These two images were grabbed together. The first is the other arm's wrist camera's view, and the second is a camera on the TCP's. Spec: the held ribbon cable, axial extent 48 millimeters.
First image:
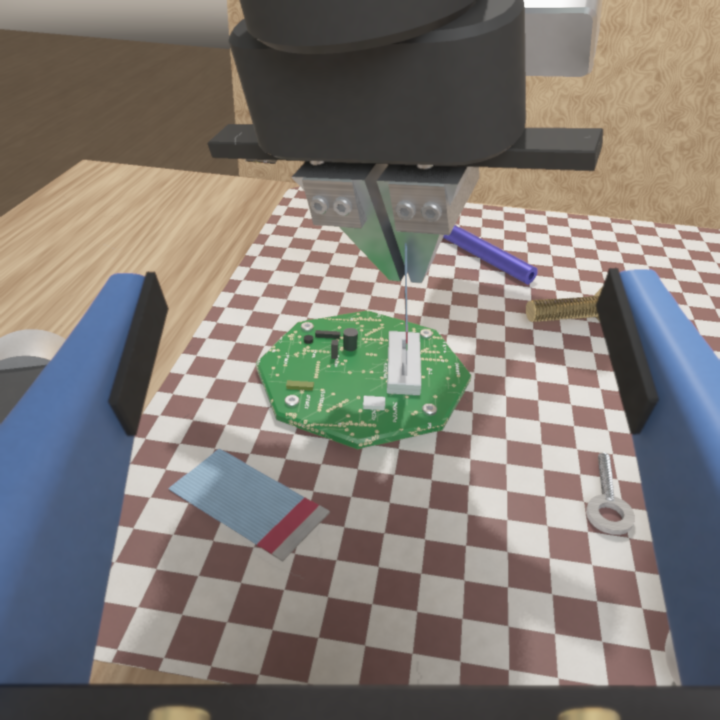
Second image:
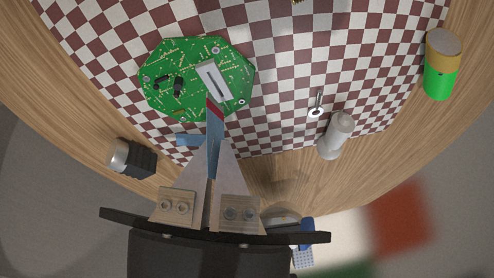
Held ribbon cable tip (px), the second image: [215, 100]
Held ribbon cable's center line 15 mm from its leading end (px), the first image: [406, 299]

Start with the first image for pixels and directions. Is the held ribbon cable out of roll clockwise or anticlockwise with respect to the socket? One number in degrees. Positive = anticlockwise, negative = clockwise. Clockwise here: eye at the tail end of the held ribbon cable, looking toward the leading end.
+1.4

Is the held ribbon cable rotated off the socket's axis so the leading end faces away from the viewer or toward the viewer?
Away

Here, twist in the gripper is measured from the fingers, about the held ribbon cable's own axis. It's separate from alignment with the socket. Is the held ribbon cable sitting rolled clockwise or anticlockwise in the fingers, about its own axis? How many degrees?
20.4 degrees anticlockwise
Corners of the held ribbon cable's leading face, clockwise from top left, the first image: [404, 308], [406, 308], [408, 350], [405, 350]
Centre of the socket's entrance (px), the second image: [215, 85]
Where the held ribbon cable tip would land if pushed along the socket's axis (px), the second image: [215, 85]
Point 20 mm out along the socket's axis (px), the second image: [215, 108]
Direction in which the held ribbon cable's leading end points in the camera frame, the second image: [-0.08, -0.94, 0.33]
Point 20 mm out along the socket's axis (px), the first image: [408, 313]
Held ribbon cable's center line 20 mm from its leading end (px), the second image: [216, 131]
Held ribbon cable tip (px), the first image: [406, 328]

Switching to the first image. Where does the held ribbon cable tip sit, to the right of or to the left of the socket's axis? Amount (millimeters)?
0 mm
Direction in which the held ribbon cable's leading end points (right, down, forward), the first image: [0.05, 0.67, 0.74]
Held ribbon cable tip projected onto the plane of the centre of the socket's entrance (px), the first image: [403, 356]
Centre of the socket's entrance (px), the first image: [404, 356]

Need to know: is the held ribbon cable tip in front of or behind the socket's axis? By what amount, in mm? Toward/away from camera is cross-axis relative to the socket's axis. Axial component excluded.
0 mm
